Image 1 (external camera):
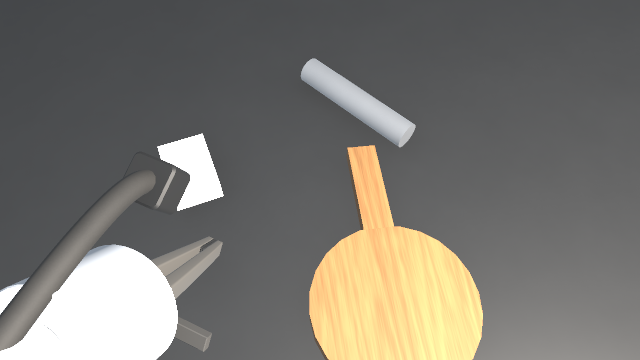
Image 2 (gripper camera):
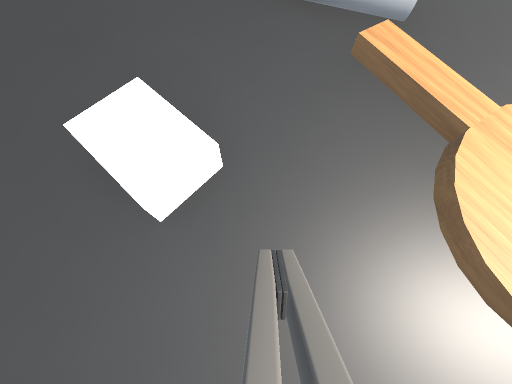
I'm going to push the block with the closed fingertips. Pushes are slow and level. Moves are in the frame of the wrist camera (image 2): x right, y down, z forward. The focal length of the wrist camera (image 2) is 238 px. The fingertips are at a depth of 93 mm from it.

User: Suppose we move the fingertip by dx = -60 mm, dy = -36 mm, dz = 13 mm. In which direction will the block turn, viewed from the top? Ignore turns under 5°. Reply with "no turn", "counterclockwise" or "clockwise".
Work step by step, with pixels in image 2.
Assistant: The push goes from (275, 262) to (138, 173).
In image 2, it goes mostly left.
The center of mass is at (148, 147). Projected to the push's height, it's at (144, 140).
The push's line passes below the center of mass.
Pushing left, below the center of mass, turns it clockwise.
Answer: clockwise

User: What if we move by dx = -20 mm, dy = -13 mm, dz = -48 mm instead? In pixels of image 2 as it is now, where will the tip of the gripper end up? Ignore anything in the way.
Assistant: (191, 267)
